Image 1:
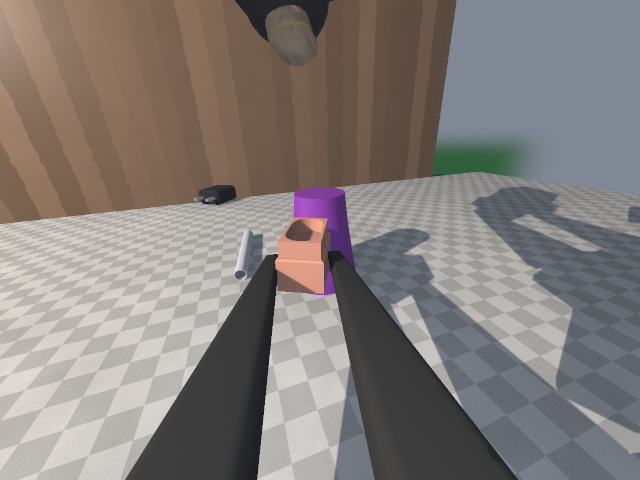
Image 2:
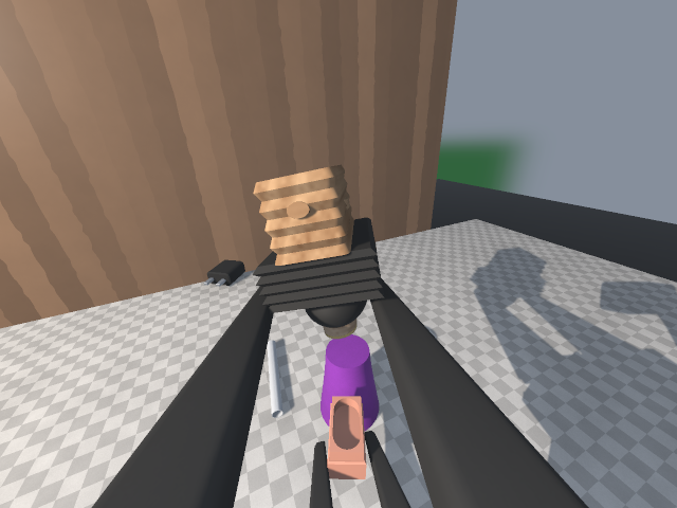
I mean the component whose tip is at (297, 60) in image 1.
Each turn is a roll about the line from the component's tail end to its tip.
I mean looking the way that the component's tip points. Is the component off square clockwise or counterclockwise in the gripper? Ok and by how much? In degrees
clockwise, 9.4°
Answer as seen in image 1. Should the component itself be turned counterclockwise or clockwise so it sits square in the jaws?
clockwise
